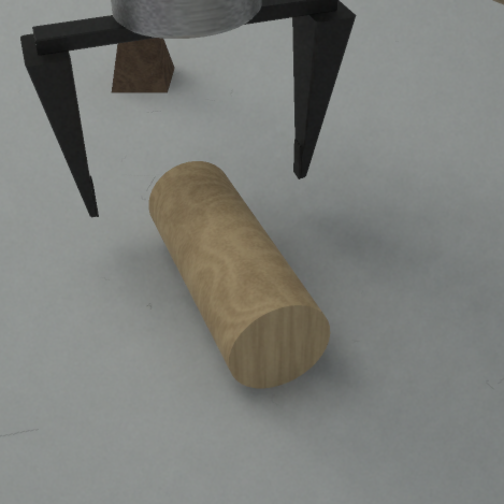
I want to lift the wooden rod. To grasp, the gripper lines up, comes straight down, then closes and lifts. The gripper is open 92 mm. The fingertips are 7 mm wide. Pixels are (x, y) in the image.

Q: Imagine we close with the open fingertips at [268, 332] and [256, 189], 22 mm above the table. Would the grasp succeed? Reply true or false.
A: false
